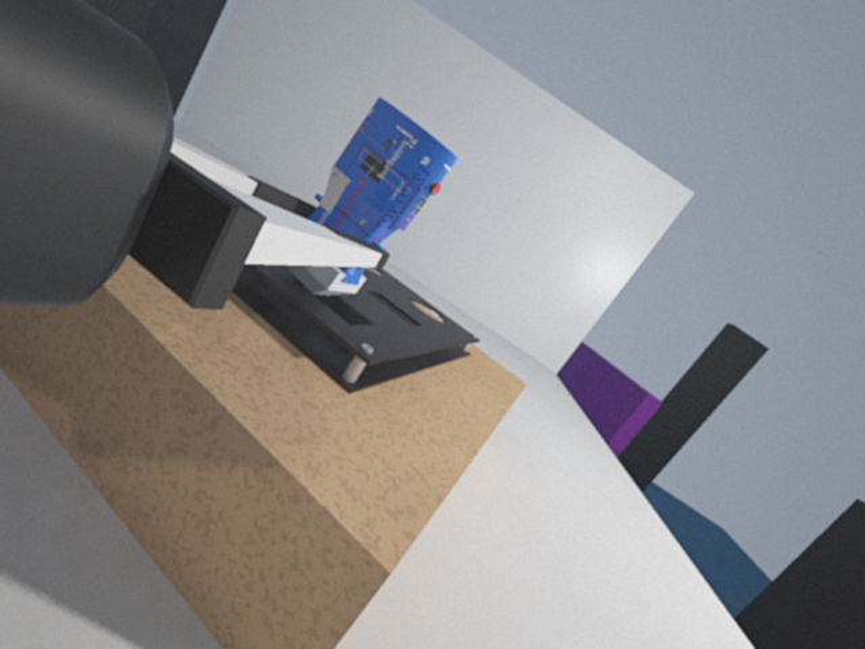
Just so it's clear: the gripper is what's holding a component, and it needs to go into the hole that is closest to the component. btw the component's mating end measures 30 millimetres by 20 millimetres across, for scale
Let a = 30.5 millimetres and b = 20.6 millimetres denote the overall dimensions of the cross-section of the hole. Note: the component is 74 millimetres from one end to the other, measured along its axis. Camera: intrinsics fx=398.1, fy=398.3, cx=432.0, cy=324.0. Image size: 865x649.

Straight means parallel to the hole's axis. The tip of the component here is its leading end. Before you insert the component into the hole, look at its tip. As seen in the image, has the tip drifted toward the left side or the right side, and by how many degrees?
The left side, 5 degrees

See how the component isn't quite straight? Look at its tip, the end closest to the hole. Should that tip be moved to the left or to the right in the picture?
Right

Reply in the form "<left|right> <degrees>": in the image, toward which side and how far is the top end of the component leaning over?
right 5

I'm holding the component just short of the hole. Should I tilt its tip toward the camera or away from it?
Toward the camera.

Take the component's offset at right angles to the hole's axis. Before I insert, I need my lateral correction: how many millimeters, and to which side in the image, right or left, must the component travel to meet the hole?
14.0 mm, right

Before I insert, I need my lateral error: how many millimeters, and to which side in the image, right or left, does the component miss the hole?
14.0 mm, left

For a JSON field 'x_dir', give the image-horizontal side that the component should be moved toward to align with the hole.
right
